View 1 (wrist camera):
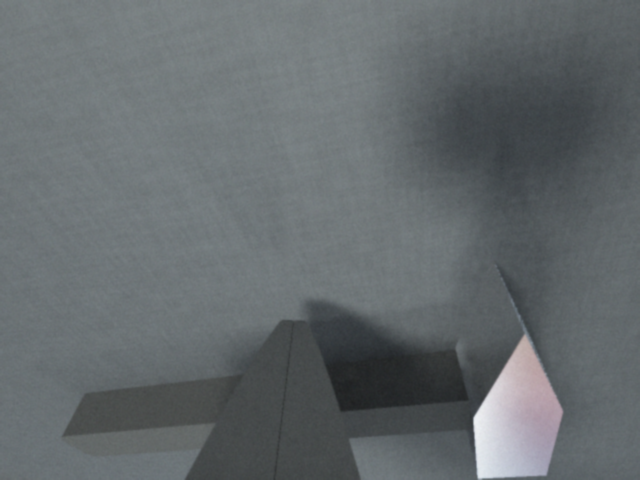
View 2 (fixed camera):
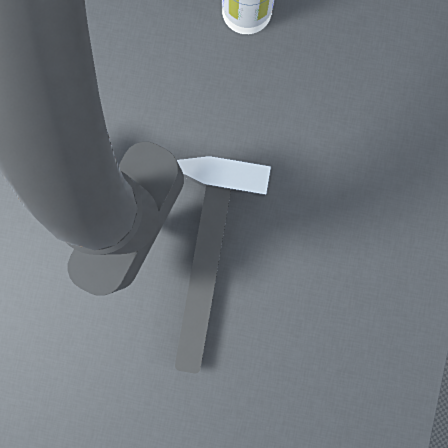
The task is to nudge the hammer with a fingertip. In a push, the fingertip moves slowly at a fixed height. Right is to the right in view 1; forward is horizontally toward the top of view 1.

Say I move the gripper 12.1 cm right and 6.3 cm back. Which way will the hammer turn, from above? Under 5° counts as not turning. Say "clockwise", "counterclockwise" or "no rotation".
clockwise

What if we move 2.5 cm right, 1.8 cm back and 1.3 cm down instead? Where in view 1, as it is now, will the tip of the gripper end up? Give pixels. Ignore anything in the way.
(362, 330)

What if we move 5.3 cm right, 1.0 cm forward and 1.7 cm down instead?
(446, 276)
